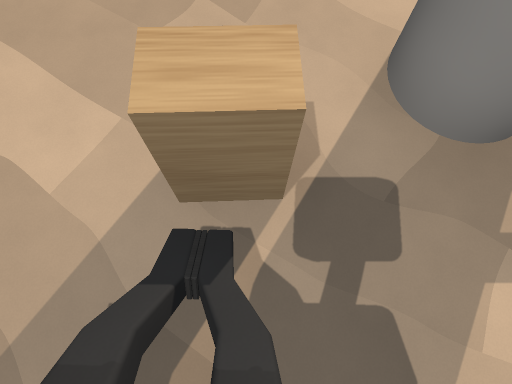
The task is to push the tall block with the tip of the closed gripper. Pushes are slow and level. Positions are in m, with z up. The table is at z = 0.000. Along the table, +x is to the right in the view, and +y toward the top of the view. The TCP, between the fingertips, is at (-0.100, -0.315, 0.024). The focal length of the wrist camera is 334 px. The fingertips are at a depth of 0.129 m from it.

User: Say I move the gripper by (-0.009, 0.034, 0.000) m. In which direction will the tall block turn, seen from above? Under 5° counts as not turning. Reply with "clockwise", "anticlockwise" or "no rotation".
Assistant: clockwise
